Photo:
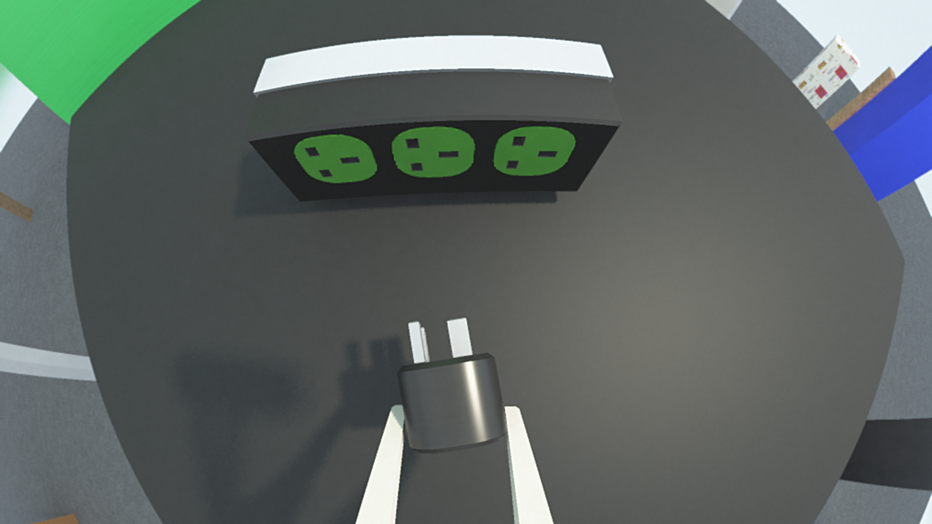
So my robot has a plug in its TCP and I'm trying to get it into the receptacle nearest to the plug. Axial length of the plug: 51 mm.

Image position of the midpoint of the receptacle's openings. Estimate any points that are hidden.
[433, 155]
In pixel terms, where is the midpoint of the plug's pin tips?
[439, 322]
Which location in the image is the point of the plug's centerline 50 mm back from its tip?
[458, 436]
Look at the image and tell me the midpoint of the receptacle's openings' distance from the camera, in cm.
18.2 cm
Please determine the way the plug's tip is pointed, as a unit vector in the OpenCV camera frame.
[-0.17, -0.95, 0.27]
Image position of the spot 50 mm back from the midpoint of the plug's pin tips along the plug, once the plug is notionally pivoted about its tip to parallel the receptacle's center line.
[443, 438]
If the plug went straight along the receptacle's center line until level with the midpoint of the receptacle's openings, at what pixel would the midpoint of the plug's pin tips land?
[435, 155]
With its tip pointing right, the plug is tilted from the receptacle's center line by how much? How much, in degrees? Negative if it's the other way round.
-7
